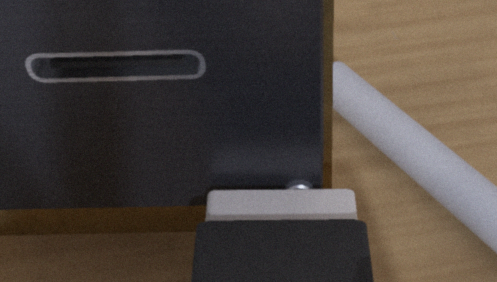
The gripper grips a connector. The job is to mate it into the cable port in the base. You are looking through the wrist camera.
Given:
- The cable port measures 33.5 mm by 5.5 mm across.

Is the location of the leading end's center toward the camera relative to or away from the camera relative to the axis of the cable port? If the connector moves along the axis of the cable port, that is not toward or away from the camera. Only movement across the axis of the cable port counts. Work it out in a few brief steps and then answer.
Leading end at [281, 196], cable port at [115, 66]
Gap along the axis ≈ 2.2 mm
Pushed straight in, it lands at [281, 188]
Its miss has a component of 103.6 px away from the camera
Scale that way ≈ 3.34 px/mm
Offset = 103.6 / 3.34 = 31.0 mm
Answer: Away

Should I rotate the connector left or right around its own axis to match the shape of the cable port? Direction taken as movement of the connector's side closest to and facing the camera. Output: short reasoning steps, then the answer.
Across its leading end, its midline runs from [208, 197] to [354, 195]
Matched to the cable port, that would run from [208, 198] to [354, 193]
So it's rolled about 2° right
Answer: Left

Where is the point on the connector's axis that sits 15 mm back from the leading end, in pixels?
[281, 252]
